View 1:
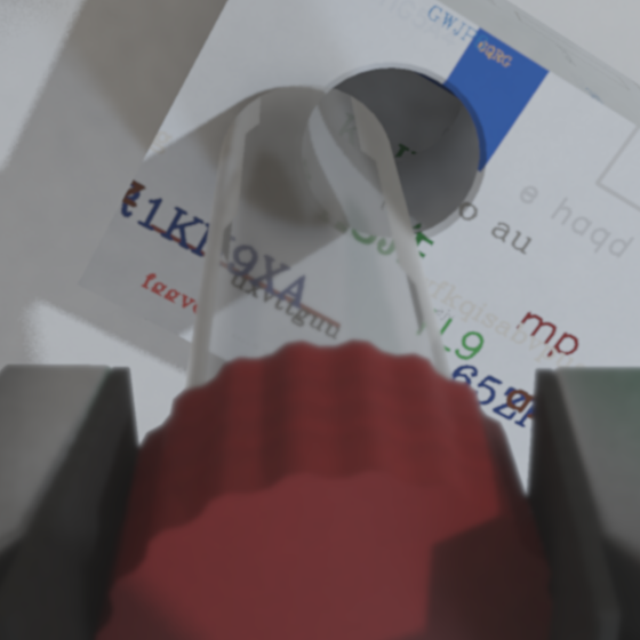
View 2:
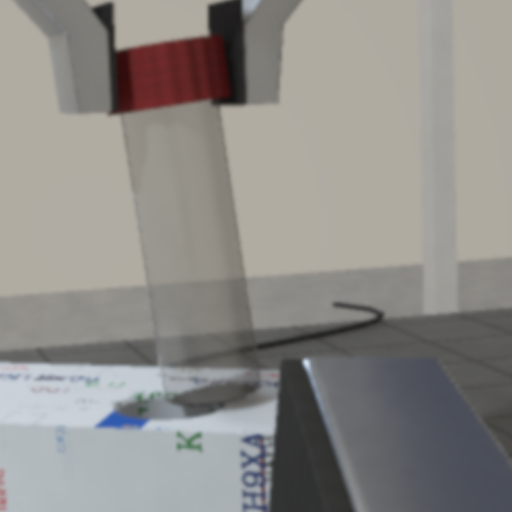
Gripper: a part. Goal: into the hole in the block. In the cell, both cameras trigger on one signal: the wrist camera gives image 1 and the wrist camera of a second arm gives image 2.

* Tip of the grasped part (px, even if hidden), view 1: (307, 165)
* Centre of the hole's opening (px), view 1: (390, 157)
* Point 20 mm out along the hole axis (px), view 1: (389, 208)
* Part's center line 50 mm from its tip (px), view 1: (317, 355)
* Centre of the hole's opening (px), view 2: (168, 405)
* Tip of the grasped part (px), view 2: (213, 394)
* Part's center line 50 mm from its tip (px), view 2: (182, 194)
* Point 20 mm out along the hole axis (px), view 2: (165, 324)
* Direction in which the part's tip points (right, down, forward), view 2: [0.16, 0.98, 0.08]
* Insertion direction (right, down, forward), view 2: [0.05, 0.99, 0.11]
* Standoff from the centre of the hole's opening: 1 mm
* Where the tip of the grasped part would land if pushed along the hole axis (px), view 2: (213, 400)
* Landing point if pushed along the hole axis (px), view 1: (307, 162)

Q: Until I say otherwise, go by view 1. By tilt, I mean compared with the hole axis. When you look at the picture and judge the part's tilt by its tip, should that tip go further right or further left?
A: The tip should go further right.

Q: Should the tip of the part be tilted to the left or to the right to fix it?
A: The tip should be tilted to the right.

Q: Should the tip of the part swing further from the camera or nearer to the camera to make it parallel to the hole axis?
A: Further

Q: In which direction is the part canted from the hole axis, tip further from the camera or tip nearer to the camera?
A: Nearer

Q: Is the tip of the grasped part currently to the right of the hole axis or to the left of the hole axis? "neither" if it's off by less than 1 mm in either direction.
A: Left

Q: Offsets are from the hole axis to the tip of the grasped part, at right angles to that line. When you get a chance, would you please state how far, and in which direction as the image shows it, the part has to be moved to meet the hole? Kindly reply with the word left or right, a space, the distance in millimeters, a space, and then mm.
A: right 11 mm

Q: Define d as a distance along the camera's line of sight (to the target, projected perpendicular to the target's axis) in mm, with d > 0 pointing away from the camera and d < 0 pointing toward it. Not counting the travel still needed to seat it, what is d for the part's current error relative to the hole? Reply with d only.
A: 2

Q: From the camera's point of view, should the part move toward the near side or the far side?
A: Toward the near side.

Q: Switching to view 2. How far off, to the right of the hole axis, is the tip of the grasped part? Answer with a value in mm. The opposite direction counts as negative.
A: 11

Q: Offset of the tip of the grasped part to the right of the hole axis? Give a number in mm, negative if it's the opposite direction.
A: 11
